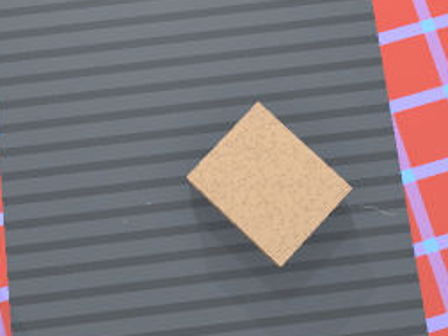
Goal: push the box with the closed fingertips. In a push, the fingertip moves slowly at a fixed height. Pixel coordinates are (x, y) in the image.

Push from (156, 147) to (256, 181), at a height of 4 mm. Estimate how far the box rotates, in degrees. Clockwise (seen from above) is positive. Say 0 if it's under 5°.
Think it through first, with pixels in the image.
In the image, it goes mostly right.
The center of mass is at (267, 184).
The push's line passes through the center of mass.
Pushing right, through the center of mass, slides it with almost no turn.
Answer: 0
